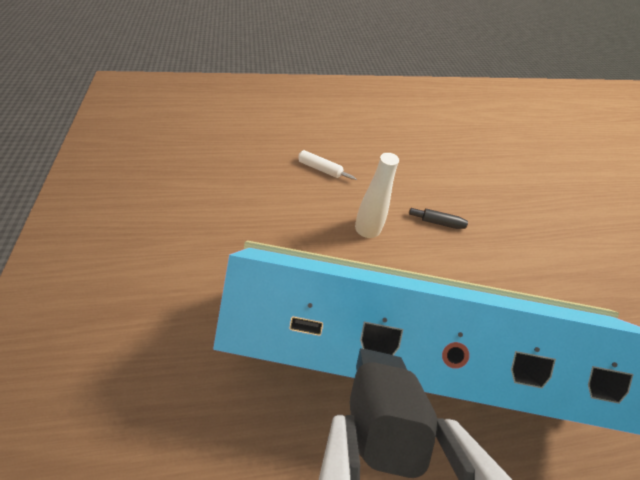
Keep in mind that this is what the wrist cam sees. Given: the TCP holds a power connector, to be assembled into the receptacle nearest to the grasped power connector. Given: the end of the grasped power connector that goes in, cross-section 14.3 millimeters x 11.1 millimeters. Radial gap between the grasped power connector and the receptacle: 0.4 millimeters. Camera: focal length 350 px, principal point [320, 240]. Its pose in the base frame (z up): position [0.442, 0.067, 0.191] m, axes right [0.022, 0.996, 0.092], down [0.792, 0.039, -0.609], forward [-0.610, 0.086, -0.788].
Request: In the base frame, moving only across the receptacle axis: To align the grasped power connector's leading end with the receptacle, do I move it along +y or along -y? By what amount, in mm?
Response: 3.9 mm +y
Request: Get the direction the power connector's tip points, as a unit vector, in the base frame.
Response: [-0.66, 0.12, -0.74]
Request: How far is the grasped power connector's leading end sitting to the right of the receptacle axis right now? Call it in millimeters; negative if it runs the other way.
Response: -4.3
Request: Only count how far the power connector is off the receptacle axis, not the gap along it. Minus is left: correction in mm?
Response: 4.3 mm
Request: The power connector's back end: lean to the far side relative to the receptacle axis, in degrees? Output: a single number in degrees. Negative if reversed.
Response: 0
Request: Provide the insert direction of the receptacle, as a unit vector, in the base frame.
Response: [-0.66, 0.12, -0.74]
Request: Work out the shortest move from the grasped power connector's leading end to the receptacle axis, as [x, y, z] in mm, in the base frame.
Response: [-1.0, 3.9, 1.5]
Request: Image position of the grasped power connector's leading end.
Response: [377, 367]
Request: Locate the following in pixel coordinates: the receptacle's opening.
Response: [380, 340]
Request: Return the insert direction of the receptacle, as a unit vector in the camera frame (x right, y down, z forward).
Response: [0.04, -0.06, 1.00]
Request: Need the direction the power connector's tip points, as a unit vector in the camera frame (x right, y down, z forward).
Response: [0.04, -0.06, 1.00]
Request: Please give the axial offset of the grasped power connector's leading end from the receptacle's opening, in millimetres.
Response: 22.1
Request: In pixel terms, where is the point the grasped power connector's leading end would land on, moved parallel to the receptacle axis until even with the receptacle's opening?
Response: [370, 344]
